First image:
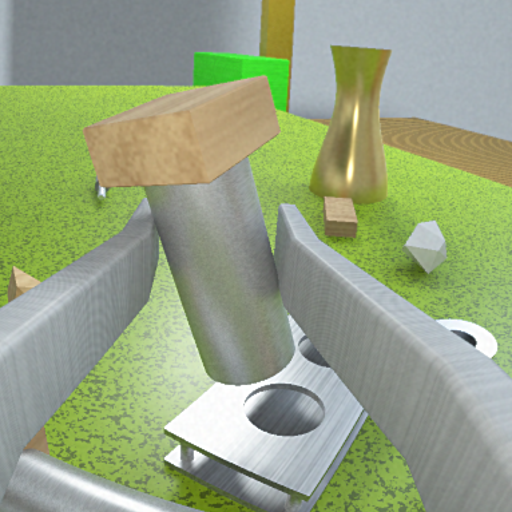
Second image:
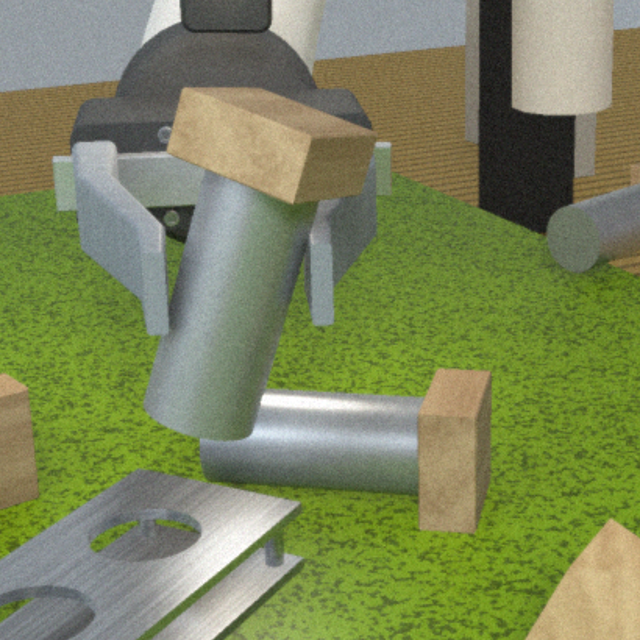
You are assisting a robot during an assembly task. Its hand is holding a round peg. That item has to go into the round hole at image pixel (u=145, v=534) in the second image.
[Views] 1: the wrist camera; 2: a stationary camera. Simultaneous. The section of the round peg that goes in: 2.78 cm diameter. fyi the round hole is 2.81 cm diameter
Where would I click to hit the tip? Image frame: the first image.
(249, 355)

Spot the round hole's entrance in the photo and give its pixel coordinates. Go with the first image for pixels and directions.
(284, 408)

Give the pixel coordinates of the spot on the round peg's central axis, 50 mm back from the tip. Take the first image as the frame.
(205, 206)

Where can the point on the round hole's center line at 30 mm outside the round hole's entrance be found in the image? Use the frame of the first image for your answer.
(296, 339)

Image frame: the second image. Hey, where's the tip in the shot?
(198, 416)

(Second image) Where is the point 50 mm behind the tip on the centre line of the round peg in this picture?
(251, 225)

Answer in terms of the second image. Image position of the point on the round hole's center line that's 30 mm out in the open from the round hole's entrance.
(136, 422)

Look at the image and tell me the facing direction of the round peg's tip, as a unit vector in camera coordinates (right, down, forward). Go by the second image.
[-0.29, 0.92, 0.28]

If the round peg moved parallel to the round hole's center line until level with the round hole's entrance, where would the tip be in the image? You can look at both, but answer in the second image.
(205, 518)

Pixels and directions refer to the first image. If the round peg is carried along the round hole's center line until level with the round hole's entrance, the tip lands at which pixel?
(241, 420)

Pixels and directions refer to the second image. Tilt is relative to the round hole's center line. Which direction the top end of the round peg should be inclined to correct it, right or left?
It should be inclined to the left.

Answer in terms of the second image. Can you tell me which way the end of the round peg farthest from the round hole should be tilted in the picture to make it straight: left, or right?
Left

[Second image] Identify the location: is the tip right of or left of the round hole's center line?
Right

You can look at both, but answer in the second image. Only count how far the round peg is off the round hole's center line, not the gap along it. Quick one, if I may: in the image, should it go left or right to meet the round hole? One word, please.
left

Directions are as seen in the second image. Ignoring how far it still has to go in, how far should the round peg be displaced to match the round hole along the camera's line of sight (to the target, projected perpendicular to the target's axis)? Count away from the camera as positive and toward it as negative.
-5.6 mm

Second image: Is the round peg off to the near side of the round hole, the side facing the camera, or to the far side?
far
